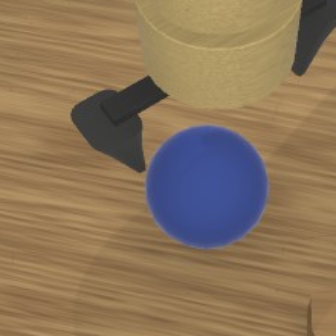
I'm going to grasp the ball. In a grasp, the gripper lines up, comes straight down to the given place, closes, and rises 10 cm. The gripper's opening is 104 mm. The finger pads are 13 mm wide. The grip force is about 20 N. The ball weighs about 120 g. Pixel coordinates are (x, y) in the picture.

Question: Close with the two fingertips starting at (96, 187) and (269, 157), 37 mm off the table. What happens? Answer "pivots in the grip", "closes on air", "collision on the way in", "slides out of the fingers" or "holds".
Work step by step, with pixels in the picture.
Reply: Way in: clear.
The fingers overlap it by 35 mm from their tips.
Width at the pads: 68 mm
Once gripped, the pads press on it about 20° from head-on.
Weight: about 120 g
Center of mass: (206, 187), 12 mm horizontally from the middle of where it's gripped
The pads can hold that.
Answer: holds
